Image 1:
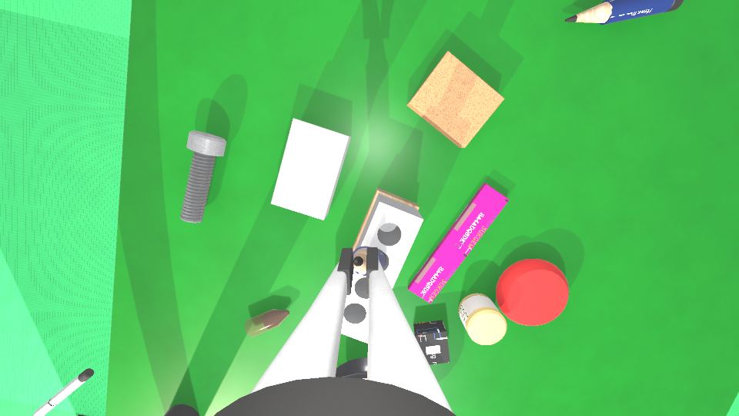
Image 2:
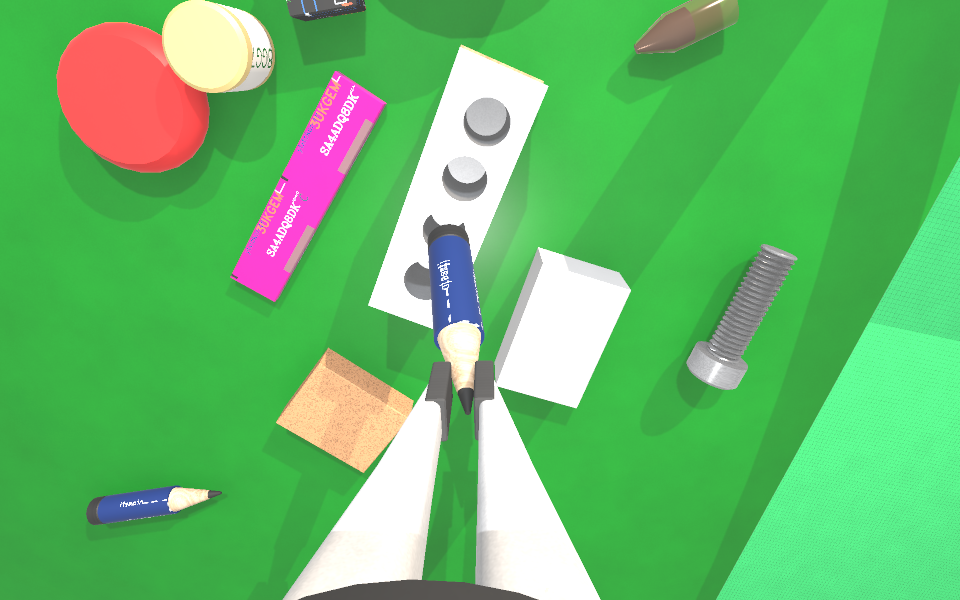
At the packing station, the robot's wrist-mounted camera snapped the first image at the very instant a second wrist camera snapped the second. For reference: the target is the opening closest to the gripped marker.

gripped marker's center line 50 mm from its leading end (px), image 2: (457, 319)
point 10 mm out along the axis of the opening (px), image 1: (377, 266)

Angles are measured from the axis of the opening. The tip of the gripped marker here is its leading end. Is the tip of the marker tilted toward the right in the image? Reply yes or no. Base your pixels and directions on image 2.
no

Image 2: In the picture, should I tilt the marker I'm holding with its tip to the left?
No
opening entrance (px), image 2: (444, 231)
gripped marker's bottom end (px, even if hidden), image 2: (448, 240)

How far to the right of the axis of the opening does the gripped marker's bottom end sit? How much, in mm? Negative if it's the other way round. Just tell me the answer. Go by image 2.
+2.6

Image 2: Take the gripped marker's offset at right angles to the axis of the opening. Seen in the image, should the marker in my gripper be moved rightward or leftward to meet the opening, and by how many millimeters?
Leftward, 2.6 mm

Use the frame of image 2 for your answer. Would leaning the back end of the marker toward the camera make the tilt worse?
No

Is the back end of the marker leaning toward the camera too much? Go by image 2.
No
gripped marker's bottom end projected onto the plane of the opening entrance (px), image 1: (375, 258)
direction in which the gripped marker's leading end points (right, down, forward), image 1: [0.13, 0.15, 0.98]
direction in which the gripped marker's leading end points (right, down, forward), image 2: [-0.11, -0.67, 0.73]
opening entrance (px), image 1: (377, 261)
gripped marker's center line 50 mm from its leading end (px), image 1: (366, 260)
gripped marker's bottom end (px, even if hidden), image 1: (375, 259)
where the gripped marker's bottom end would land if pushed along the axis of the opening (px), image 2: (448, 238)
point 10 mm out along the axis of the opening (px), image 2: (442, 238)
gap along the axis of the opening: 3.1 mm

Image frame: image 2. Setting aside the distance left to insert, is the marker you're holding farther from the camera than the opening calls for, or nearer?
Farther

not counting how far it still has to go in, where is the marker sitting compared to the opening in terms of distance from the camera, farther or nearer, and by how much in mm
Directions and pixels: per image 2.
farther, 2.3 mm
